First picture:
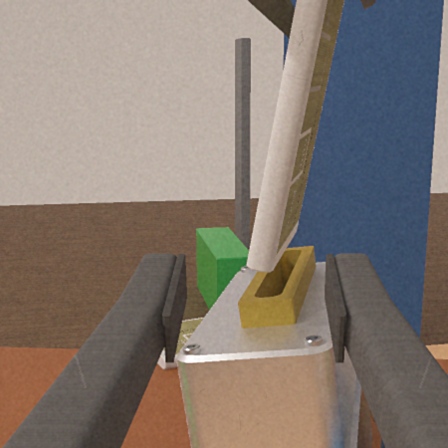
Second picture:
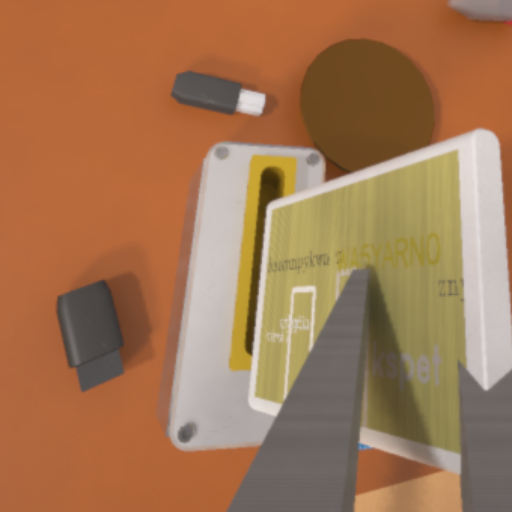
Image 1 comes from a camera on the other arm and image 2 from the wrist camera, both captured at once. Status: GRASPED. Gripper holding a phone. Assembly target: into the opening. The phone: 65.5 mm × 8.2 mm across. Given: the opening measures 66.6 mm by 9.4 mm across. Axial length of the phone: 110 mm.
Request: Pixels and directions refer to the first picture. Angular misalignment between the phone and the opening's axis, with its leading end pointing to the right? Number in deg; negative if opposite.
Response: -18

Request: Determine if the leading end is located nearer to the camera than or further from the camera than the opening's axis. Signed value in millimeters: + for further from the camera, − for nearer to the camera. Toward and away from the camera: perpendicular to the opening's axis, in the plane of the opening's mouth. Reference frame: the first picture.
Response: -15

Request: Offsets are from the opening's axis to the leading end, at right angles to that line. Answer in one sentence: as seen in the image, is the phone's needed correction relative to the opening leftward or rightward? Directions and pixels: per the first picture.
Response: Its needed correction is rightward.

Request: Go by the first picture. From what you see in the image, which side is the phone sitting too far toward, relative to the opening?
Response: The left

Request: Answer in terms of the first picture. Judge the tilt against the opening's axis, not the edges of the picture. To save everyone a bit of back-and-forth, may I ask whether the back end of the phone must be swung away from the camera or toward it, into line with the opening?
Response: Away

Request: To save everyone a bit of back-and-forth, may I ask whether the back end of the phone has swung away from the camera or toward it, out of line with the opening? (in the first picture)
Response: Toward
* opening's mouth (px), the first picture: (280, 270)
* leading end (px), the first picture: (274, 247)
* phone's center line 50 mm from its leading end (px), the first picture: (303, 98)
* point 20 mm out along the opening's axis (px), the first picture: (273, 216)
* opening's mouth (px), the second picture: (266, 255)
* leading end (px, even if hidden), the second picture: (269, 297)
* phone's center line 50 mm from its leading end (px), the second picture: (342, 294)
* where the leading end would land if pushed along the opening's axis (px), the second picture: (266, 298)
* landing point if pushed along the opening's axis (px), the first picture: (278, 281)

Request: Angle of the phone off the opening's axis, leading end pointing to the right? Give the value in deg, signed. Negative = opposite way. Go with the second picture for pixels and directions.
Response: -18
